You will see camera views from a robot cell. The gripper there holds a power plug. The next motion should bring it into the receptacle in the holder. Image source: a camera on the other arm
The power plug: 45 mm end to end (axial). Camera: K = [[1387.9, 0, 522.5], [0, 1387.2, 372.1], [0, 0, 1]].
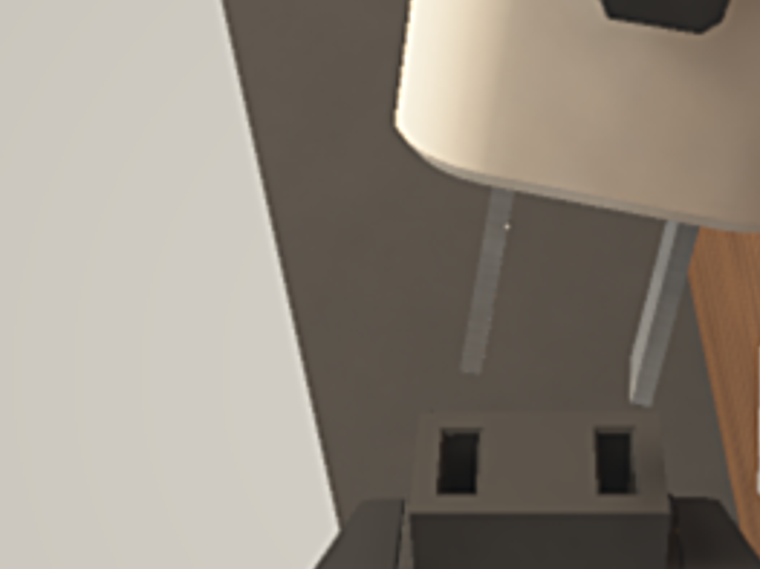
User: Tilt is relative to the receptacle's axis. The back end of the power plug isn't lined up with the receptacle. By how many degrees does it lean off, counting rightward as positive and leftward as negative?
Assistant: +10°
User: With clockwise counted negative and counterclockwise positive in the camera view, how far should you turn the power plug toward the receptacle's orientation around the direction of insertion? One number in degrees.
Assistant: +5°
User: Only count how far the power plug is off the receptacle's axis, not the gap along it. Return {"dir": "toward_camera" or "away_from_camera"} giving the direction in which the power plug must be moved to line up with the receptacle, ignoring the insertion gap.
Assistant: {"dir": "away_from_camera"}
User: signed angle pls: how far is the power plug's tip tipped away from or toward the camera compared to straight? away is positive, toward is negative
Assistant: -4°
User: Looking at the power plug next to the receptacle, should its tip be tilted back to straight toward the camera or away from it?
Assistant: Its tip should be tilted back away from the camera.
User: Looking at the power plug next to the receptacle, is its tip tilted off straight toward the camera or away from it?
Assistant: Its tip is tilted off toward the camera.
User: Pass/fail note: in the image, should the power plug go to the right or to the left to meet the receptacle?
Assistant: To the left
